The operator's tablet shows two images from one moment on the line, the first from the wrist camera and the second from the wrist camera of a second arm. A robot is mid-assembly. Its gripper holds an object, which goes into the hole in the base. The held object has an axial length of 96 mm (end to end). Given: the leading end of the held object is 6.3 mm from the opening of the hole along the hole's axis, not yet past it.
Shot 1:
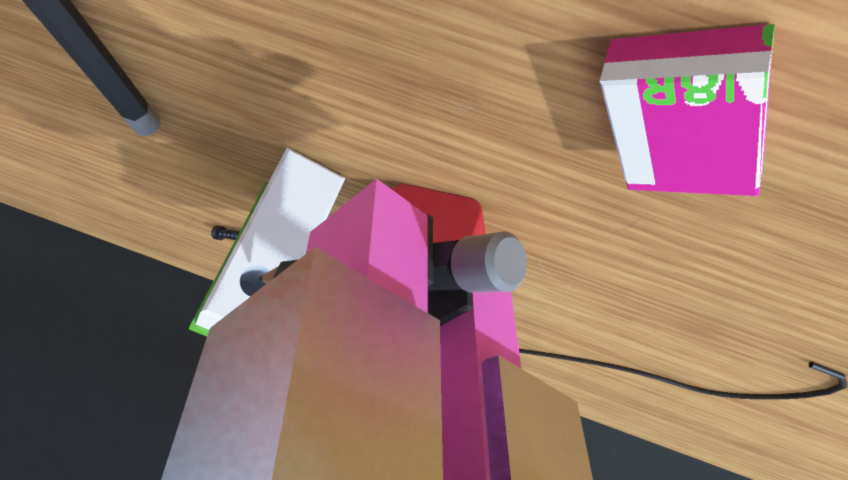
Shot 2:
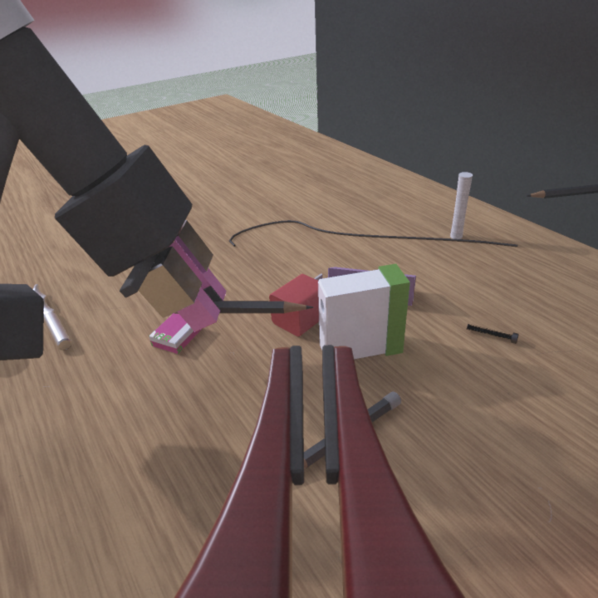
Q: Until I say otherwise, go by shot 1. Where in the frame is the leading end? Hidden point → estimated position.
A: (260, 278)

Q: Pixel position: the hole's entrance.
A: (257, 281)

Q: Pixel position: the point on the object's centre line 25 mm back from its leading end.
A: (299, 276)

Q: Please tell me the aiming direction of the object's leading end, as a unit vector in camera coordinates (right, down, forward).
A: [-0.63, 0.09, 0.77]

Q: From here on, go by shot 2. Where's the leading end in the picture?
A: (313, 307)

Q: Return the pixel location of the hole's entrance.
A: (322, 306)

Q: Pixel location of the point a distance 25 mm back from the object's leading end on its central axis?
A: (276, 307)

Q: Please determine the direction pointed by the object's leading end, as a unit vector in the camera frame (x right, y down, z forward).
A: [1.00, 0.00, -0.08]

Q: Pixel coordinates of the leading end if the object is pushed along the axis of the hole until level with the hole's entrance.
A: (322, 305)

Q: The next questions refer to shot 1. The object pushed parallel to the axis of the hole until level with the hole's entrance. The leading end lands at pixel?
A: (257, 282)

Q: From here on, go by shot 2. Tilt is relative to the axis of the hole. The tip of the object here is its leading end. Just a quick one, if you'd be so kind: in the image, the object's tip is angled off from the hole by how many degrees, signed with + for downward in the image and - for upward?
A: +10°

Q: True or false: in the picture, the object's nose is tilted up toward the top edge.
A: False

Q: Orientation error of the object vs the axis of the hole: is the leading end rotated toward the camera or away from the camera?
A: Toward
